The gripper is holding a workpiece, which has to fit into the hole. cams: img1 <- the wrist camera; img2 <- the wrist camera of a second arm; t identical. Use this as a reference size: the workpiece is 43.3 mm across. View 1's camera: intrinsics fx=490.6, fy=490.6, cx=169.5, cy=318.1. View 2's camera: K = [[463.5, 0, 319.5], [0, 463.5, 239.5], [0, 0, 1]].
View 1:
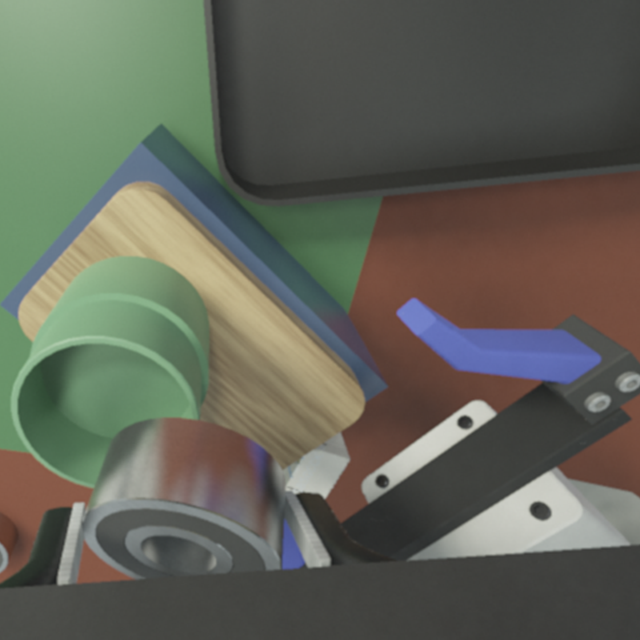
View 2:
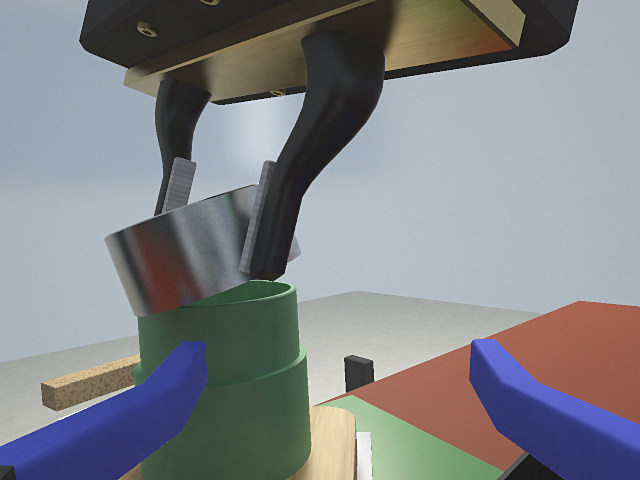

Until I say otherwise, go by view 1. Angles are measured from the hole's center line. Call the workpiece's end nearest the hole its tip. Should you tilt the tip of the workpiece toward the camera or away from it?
away

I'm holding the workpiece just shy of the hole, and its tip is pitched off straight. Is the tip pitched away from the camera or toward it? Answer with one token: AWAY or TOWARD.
TOWARD

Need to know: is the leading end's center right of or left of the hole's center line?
Right

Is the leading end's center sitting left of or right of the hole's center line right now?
Right

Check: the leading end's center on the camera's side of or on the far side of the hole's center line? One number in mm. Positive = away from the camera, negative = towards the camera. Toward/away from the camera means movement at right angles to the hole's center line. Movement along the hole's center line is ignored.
+6.4

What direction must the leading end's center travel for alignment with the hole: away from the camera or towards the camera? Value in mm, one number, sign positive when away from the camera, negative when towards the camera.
-6.4

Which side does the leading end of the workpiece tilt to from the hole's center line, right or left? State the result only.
Right

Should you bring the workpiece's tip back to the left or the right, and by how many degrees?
The left, 6°

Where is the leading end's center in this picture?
(193, 474)

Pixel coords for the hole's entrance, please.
(104, 420)

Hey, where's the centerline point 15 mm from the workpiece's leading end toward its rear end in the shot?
(181, 535)

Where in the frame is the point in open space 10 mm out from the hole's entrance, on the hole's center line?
(95, 448)

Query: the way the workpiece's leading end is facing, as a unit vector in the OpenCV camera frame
[0.21, -0.64, 0.73]

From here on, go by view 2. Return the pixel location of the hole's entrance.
(219, 291)

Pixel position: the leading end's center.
(220, 280)

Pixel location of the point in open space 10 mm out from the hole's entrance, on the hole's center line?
(216, 259)

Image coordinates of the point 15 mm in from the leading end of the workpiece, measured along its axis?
(199, 225)

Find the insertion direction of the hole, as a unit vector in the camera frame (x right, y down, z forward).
[0.05, 1.00, 0.05]

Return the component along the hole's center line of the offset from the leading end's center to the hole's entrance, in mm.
6.3 mm

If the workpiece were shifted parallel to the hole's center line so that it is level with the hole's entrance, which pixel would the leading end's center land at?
(222, 305)

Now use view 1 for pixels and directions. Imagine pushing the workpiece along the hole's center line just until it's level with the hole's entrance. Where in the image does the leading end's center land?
(194, 456)
